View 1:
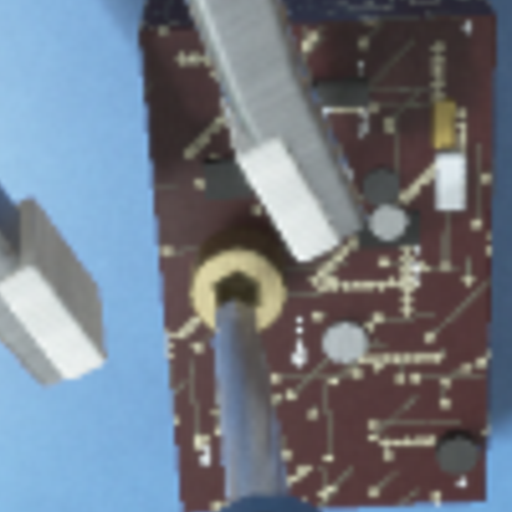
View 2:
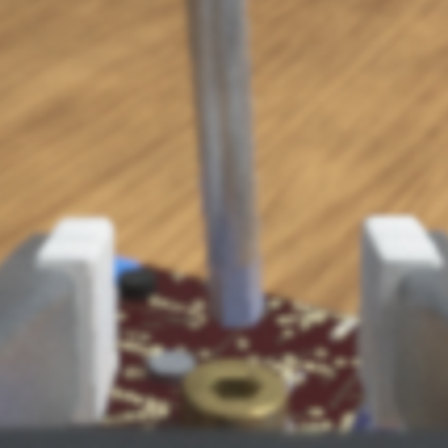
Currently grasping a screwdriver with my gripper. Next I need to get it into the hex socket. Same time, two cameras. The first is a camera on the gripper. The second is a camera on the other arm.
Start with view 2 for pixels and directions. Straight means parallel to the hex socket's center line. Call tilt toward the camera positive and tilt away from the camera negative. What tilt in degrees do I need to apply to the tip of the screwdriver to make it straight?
+5°

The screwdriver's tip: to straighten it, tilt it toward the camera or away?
Toward, by 5°.

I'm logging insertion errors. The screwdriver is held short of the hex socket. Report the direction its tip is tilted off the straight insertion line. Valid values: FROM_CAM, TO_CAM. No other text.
FROM_CAM

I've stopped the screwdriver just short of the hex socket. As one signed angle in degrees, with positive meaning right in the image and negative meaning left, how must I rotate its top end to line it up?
6°

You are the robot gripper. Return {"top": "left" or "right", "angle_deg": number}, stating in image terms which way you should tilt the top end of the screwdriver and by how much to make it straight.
{"top": "right", "angle_deg": 6}

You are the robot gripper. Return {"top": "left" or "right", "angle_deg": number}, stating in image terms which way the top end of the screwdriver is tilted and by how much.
{"top": "left", "angle_deg": 6}
